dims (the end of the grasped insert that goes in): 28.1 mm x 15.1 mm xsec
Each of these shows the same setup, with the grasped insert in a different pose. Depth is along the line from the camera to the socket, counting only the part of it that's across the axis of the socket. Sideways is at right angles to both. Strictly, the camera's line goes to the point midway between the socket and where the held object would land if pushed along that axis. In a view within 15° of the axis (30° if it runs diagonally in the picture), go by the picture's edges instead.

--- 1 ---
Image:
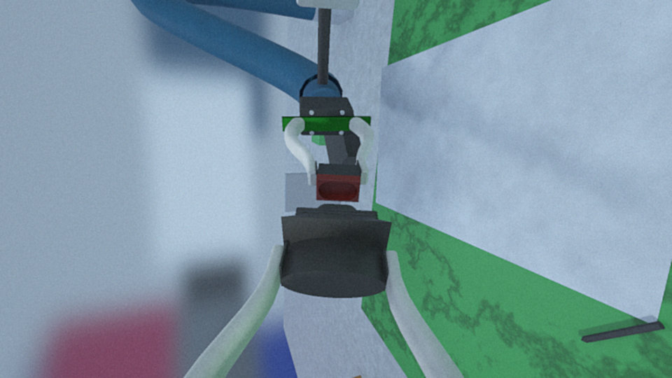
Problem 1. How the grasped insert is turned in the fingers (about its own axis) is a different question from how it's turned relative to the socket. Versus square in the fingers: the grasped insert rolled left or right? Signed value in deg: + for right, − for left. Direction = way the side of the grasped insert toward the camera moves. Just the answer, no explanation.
0

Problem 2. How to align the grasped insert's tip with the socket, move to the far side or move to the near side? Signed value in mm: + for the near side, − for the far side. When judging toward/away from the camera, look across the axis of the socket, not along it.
0.0

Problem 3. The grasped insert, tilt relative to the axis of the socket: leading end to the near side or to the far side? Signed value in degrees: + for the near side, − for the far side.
0

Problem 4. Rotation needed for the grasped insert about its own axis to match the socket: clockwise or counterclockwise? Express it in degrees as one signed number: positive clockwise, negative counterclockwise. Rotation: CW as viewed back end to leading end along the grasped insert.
0

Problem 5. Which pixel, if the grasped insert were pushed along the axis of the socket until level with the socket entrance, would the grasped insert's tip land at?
[337, 191]

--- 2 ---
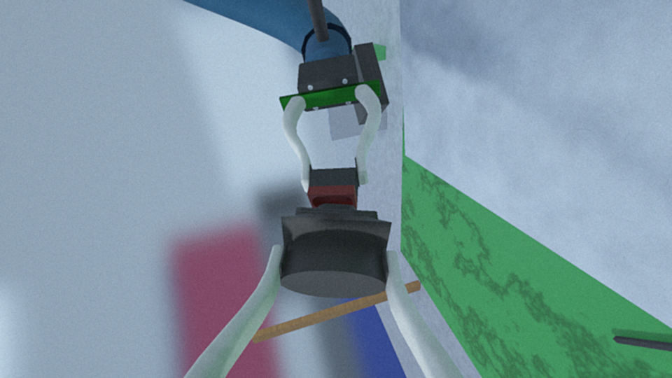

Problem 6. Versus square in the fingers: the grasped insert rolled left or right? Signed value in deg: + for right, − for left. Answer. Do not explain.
0

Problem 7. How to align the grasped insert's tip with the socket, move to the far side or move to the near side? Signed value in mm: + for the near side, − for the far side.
-2.3

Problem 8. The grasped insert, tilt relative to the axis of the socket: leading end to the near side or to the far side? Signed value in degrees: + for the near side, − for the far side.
-17

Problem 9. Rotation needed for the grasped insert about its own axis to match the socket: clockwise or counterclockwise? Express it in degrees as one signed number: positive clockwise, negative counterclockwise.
-11

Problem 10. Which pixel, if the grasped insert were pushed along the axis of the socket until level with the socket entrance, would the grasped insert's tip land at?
[337, 201]

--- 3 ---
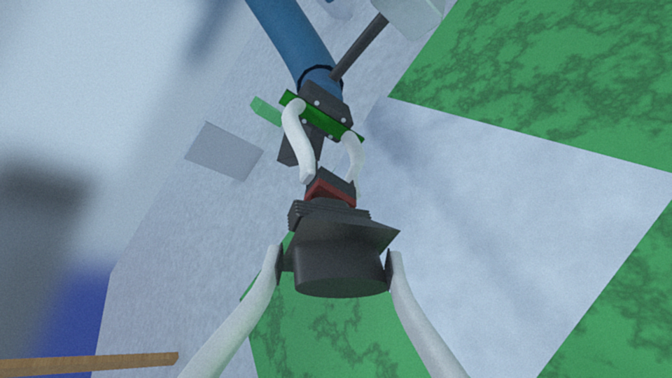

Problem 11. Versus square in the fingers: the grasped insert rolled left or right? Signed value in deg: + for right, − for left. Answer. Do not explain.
21

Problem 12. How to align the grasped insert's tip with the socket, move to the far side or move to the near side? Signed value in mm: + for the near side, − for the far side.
-6.1

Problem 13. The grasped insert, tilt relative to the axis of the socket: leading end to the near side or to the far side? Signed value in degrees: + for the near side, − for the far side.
9

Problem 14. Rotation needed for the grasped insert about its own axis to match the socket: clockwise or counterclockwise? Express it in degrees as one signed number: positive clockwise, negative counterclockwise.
14

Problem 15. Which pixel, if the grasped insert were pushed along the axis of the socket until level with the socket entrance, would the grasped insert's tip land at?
[328, 197]

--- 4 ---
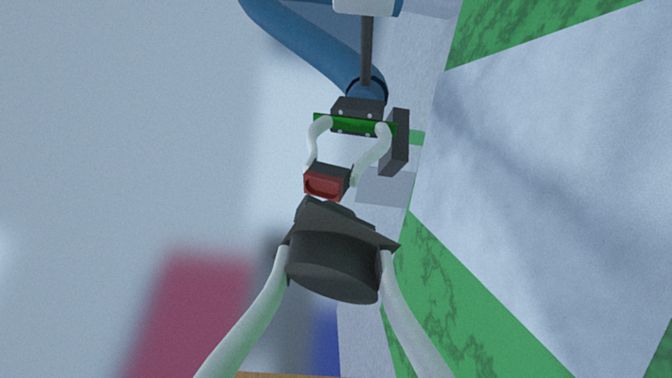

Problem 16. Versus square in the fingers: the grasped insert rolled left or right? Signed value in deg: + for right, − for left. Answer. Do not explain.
28

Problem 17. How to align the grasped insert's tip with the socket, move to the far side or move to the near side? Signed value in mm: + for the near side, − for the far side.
-21.1

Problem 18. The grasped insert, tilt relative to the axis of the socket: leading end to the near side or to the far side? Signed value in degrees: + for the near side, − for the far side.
-11

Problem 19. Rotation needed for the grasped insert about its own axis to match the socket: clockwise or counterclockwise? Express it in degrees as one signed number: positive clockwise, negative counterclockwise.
-28

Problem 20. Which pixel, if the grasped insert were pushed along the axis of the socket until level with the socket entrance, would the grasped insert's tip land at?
[352, 185]

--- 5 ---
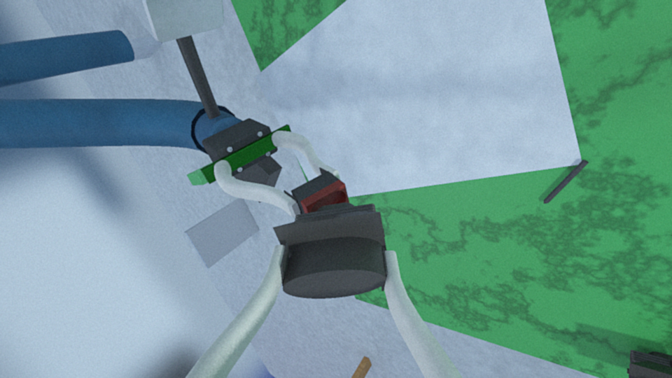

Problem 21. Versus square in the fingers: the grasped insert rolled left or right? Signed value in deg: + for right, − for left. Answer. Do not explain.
-14

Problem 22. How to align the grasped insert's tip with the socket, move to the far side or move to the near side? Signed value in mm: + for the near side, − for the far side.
-0.1

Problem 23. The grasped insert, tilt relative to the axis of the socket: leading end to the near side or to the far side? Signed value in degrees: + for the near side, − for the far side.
-18

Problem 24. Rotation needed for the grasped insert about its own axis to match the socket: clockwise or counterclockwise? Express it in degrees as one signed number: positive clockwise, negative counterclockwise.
0

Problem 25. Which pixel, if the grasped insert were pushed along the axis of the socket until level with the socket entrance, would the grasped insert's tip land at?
[329, 205]
